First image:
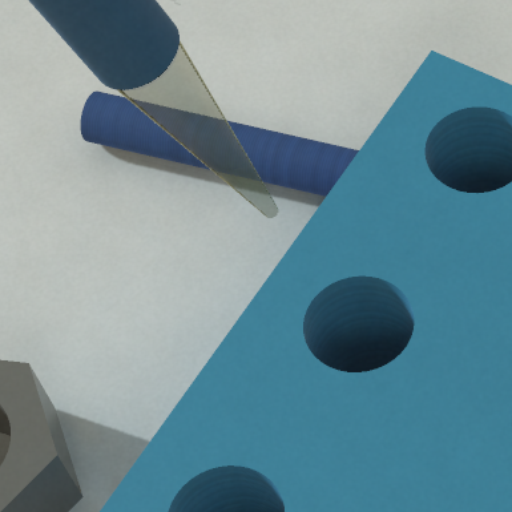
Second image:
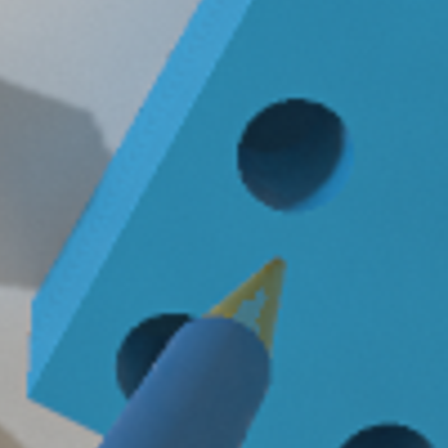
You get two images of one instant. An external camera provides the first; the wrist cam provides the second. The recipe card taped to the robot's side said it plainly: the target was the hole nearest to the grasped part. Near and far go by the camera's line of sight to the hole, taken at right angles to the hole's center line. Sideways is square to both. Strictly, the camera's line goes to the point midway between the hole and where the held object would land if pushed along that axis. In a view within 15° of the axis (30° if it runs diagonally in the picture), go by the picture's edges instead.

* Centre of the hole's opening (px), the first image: [358, 323]
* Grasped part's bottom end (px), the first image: [271, 212]
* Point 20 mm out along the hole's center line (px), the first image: [342, 255]
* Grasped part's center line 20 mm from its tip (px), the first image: [201, 128]
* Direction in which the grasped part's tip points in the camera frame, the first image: [0.27, 0.47, 0.84]
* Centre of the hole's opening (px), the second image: [295, 156]
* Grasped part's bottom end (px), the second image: [278, 264]
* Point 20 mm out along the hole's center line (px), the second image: [315, 194]
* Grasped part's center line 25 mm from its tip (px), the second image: [239, 331]
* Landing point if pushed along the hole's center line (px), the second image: [246, 181]
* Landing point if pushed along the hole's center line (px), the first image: [311, 345]

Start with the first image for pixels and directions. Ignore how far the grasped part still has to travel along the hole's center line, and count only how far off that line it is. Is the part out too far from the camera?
No

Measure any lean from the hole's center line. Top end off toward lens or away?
away

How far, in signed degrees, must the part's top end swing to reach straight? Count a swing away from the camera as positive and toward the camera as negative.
-6°

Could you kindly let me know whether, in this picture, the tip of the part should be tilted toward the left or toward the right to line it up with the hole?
The tip should be tilted toward the left.

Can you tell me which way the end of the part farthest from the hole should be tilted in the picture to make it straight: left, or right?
Right

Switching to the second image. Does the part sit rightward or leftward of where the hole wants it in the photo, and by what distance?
Leftward, 8.0 mm

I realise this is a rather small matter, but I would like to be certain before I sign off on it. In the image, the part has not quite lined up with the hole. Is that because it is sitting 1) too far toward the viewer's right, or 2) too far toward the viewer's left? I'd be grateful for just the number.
2
